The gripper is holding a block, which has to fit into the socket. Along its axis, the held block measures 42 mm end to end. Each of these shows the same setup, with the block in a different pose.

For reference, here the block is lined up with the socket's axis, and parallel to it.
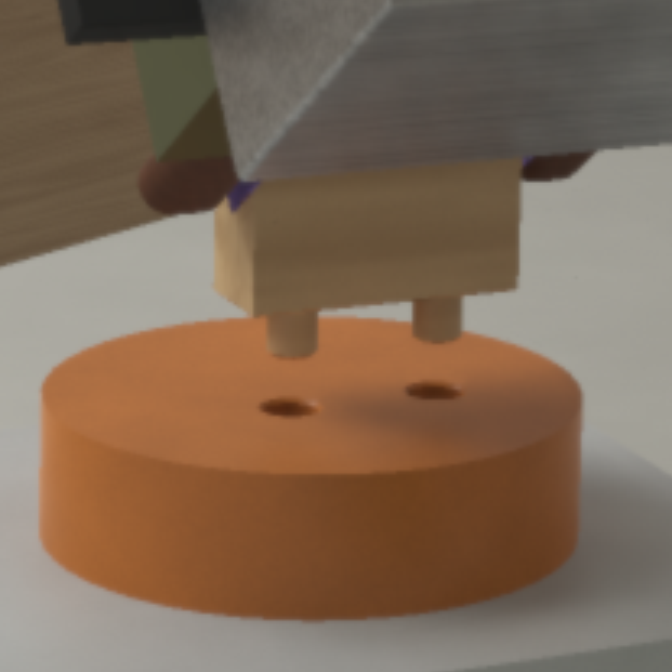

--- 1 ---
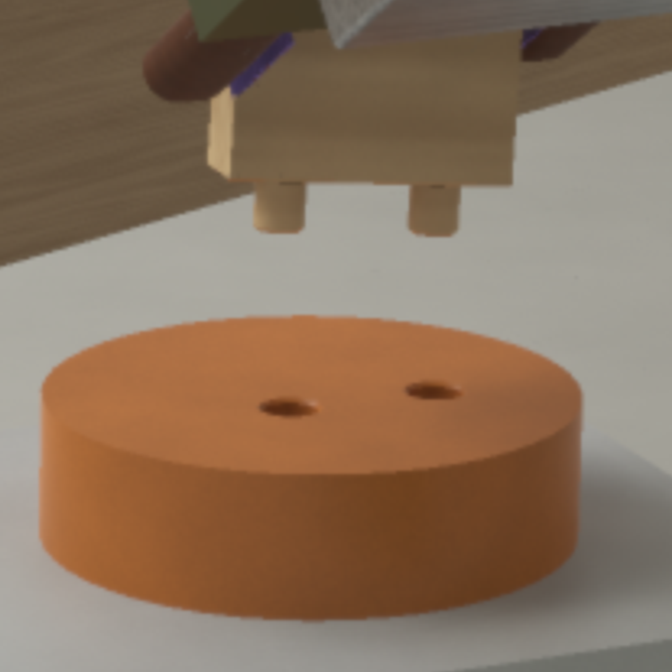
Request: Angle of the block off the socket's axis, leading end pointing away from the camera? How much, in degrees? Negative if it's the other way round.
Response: -6
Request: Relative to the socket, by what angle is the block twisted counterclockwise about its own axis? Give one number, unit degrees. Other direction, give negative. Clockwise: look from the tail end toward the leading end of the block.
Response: -10
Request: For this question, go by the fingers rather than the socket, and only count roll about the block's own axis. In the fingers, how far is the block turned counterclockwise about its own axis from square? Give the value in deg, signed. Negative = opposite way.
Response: -18
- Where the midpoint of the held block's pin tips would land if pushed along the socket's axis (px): (351, 401)

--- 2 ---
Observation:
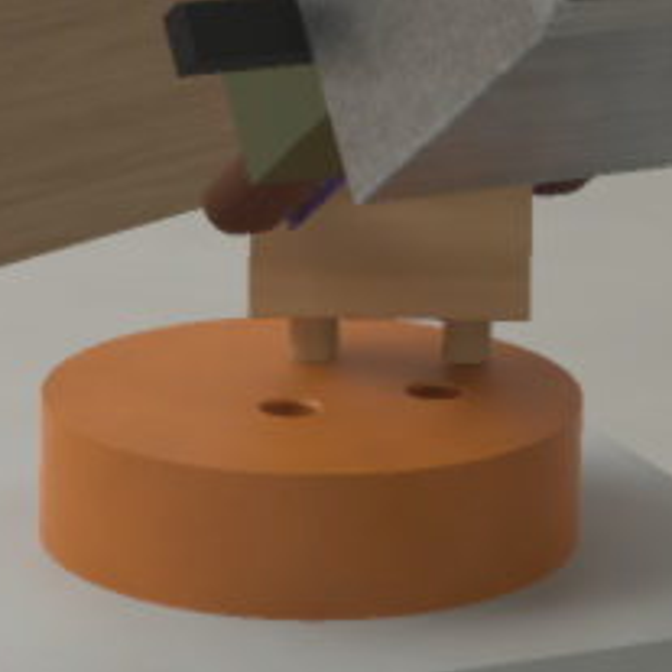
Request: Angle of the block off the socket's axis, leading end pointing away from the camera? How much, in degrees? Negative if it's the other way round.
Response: 0
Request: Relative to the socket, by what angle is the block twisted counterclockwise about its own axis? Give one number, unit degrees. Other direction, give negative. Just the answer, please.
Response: -26
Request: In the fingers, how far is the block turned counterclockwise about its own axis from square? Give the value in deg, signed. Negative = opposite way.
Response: -32
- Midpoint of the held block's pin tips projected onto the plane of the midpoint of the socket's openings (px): (390, 362)

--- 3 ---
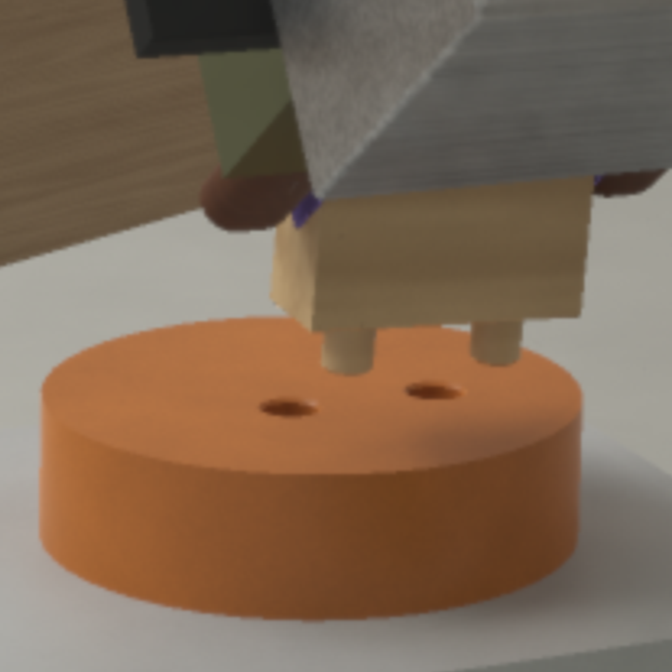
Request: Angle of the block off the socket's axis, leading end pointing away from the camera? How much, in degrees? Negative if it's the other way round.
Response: 2
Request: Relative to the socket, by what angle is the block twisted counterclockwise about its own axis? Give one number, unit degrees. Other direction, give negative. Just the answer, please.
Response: 0
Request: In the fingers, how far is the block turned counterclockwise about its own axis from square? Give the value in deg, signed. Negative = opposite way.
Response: 0
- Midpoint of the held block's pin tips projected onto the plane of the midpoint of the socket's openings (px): (419, 434)

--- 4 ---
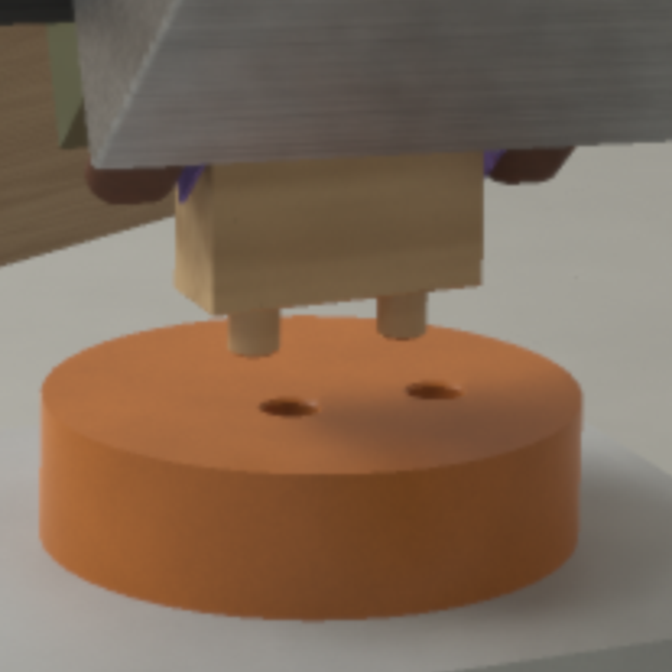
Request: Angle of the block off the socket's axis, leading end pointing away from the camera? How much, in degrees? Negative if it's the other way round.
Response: 0
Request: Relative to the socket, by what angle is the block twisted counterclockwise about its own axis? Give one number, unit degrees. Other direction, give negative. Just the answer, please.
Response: -1
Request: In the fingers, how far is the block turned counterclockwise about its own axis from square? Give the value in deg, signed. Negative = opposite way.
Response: 7
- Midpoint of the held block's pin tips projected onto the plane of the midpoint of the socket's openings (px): (326, 408)
